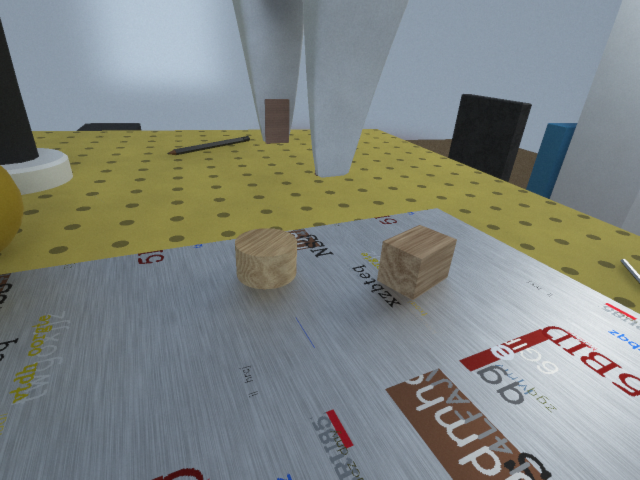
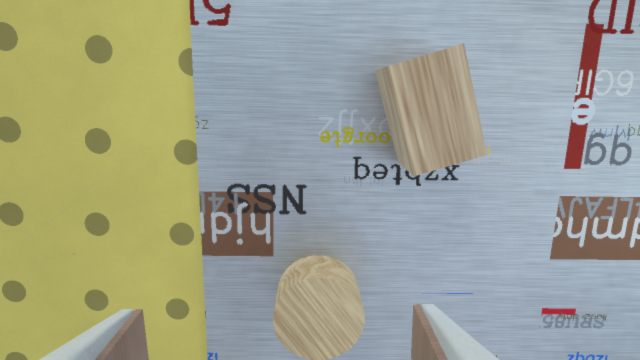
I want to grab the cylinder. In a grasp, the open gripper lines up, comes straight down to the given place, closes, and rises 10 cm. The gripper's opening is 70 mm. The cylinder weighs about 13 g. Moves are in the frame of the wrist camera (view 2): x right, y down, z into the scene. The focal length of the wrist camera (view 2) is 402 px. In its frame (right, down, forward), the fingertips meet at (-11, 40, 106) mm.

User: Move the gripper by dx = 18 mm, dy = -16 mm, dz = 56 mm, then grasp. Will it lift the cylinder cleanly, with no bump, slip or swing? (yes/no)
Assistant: no

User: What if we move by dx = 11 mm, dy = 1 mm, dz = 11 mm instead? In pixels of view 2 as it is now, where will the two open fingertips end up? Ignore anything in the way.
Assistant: (200, 326) and (440, 321)

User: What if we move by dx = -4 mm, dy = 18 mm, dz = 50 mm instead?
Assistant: (190, 332) and (371, 328)

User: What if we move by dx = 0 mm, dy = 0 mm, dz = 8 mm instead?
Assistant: (158, 324) and (405, 320)

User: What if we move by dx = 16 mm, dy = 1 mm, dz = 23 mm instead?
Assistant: (227, 310) and (445, 306)

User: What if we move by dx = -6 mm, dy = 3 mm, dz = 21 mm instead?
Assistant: (157, 318) and (379, 314)

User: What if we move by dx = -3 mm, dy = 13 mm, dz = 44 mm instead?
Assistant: (188, 323) and (376, 320)

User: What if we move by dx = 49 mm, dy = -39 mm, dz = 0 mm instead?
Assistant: (332, 186) and (595, 183)
